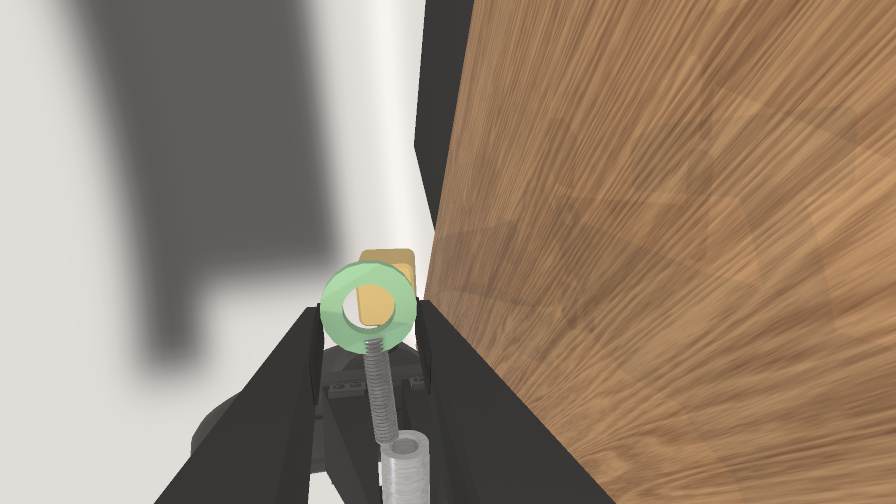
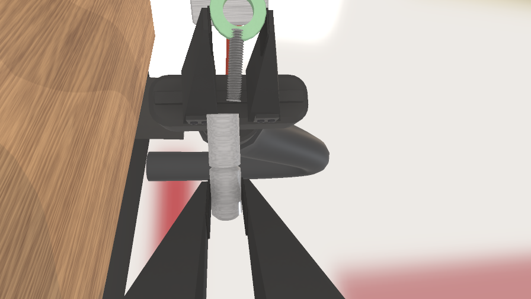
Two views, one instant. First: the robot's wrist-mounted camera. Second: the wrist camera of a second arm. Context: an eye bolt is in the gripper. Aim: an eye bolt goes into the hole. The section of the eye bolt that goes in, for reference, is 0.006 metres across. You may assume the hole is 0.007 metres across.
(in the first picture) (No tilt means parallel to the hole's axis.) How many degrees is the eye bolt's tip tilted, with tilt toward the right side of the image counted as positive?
5.0°
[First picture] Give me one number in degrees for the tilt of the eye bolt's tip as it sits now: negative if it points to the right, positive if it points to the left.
-5.0°
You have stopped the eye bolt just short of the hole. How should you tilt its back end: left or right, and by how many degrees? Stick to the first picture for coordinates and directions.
Right, 5.0°
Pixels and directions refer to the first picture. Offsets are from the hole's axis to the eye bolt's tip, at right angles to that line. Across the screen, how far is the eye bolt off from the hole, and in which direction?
4.3 mm to the left
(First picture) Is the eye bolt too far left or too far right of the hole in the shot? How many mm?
Left, 4.3 mm
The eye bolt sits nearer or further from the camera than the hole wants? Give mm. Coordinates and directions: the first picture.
Nearer, 4.1 mm.
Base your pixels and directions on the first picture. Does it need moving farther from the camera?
Yes.
